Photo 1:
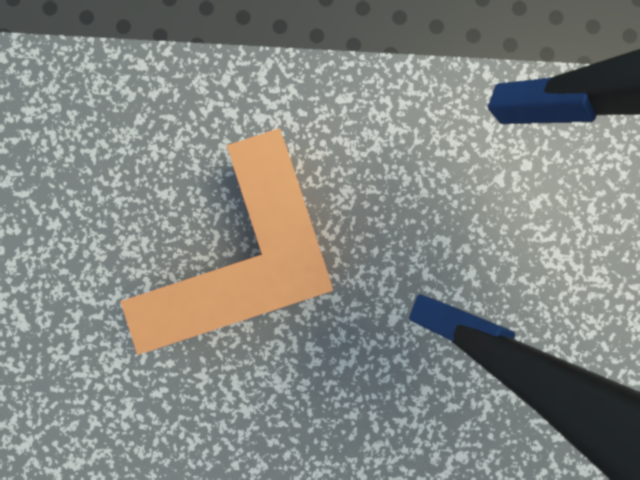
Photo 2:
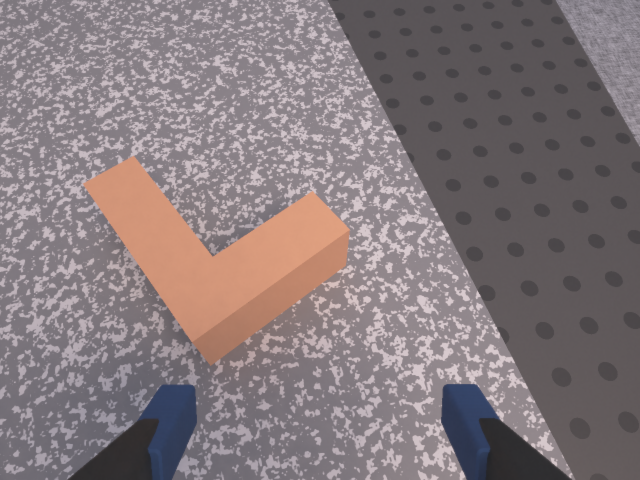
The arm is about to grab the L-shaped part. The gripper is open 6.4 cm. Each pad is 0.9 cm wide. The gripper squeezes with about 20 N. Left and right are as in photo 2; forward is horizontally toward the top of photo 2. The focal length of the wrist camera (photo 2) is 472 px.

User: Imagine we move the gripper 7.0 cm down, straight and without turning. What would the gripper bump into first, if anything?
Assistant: The table

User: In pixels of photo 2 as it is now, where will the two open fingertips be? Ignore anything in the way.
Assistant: (237, 436) and (401, 436)
